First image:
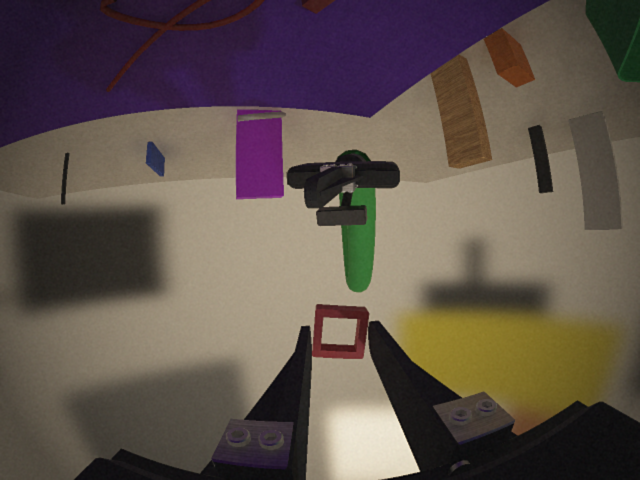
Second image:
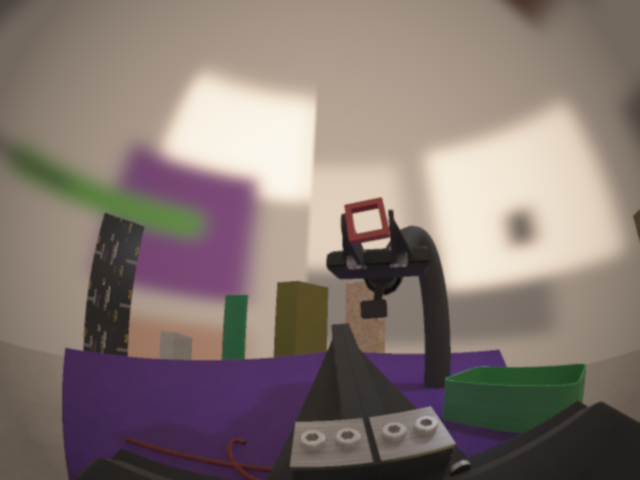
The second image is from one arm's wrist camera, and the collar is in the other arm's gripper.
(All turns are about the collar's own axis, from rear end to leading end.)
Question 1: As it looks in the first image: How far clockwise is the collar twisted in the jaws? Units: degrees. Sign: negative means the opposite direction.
8
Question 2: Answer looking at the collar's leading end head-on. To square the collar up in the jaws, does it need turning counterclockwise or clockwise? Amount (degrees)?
8 degrees clockwise
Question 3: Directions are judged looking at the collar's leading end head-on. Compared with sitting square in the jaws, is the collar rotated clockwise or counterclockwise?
Counterclockwise
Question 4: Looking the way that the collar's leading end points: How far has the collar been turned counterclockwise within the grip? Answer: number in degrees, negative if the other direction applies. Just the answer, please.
-8
